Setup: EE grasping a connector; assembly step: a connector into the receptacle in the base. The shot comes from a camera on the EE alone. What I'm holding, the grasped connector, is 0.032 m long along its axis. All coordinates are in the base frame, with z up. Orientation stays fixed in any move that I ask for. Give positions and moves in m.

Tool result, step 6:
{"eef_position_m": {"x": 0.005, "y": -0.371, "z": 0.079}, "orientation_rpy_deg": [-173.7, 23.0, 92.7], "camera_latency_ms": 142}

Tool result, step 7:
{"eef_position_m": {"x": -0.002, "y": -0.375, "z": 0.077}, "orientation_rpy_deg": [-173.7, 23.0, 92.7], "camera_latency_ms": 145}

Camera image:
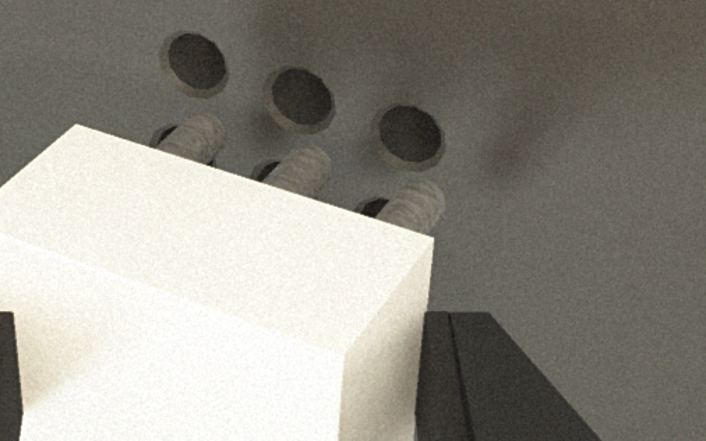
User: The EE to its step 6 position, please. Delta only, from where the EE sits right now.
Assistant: {"x": 0.007, "y": 0.004, "z": 0.002}

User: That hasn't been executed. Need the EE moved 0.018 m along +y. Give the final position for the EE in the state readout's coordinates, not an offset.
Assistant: {"x": -0.002, "y": -0.357, "z": 0.077}
